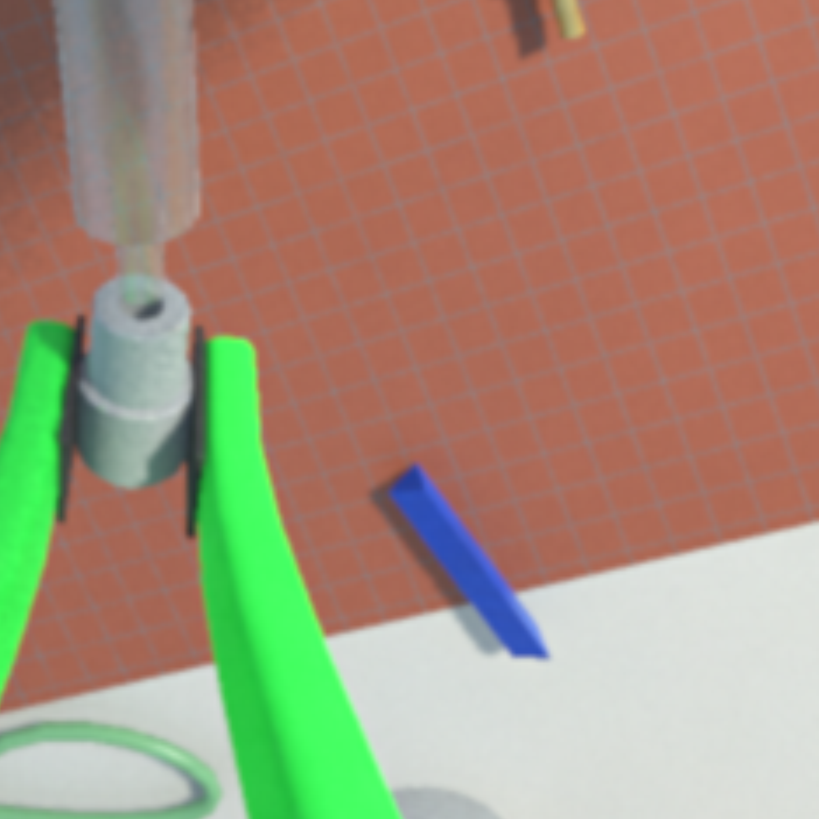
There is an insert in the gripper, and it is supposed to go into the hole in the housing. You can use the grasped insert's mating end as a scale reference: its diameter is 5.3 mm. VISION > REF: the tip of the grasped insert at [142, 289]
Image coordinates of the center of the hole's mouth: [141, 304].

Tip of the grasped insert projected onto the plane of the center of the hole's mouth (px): [136, 374]
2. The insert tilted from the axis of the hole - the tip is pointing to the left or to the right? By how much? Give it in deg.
Right, 6.4°
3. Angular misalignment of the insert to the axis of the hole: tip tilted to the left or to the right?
Right
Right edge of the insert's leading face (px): [166, 290]
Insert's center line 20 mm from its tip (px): [131, 132]
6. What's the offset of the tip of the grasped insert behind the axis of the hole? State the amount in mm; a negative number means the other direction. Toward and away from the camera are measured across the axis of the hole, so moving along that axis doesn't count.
-12.3
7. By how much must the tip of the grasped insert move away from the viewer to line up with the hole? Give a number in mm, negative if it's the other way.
12.3
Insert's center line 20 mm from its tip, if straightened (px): [153, 134]
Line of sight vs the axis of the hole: 50.1°
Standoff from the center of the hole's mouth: 12.3 mm
